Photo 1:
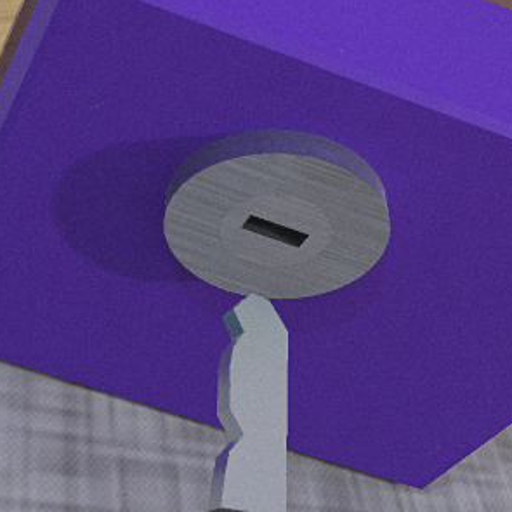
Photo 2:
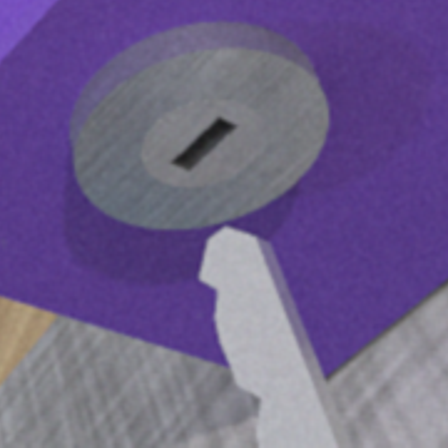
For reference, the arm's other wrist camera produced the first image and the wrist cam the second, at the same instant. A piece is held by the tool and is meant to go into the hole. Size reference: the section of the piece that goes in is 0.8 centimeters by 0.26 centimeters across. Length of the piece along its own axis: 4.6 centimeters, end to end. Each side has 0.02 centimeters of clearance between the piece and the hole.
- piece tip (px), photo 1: (254, 300)
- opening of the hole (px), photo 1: (274, 231)
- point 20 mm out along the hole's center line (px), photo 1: (281, 374)
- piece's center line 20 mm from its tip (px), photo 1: (247, 474)
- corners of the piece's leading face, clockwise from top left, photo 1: (240, 301), (252, 293), (269, 300), (256, 308)
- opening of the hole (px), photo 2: (203, 144)
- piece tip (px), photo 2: (224, 236)
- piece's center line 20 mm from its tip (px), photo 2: (294, 427)
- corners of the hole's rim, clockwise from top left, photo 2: (169, 163), (218, 116), (238, 125), (189, 171)
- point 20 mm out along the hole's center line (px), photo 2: (248, 305)
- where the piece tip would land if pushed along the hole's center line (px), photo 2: (203, 161)
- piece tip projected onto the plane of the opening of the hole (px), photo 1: (253, 234)
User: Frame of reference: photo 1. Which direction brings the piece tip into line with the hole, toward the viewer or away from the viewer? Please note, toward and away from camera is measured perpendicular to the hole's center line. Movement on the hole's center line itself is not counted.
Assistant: toward
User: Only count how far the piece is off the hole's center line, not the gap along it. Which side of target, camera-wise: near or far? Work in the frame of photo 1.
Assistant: Far.
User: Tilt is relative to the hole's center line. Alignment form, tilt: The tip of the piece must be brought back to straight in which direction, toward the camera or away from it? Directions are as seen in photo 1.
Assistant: The tip must be brought back 6.4° away from the camera.
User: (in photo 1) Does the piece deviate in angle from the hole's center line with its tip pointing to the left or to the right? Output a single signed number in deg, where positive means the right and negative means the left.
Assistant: 3.4
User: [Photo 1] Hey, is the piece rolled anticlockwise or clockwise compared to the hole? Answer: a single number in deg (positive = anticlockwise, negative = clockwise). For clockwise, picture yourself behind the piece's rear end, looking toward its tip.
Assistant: -7.7
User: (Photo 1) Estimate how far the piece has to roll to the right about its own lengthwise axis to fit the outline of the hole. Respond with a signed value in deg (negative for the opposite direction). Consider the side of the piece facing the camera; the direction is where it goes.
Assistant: -7.7
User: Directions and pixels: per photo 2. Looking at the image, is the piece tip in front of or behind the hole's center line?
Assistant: behind
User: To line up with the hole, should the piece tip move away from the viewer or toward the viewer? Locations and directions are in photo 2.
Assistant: toward
